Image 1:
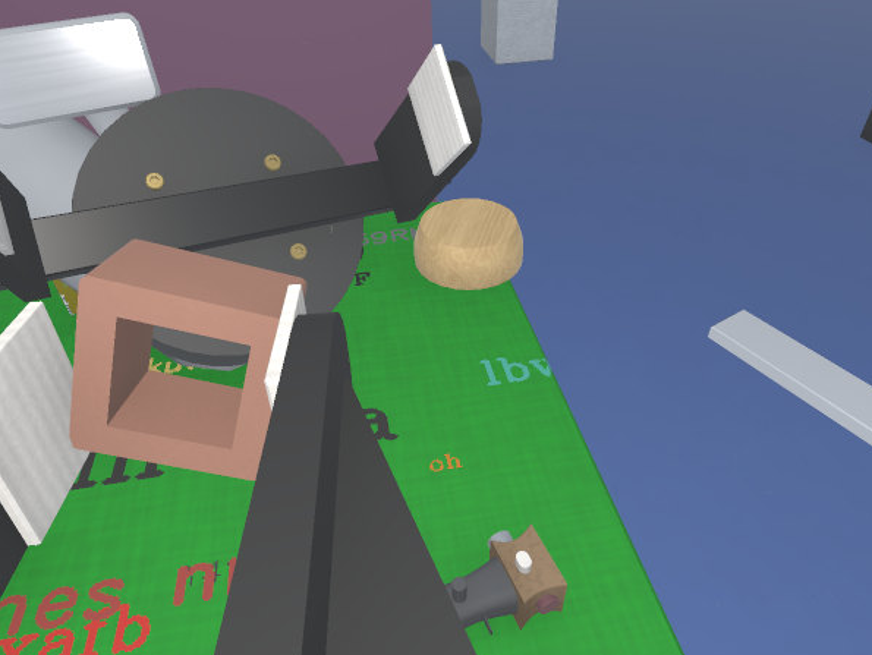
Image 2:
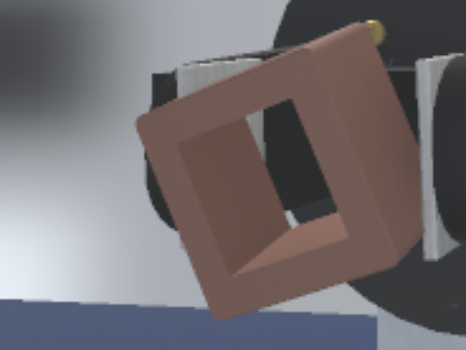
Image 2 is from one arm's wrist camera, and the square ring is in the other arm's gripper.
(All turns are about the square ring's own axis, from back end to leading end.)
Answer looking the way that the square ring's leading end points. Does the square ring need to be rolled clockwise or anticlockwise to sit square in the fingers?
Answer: Anticlockwise

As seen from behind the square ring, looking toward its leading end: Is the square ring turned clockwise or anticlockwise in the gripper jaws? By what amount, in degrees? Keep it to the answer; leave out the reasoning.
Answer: Clockwise, 19 deg
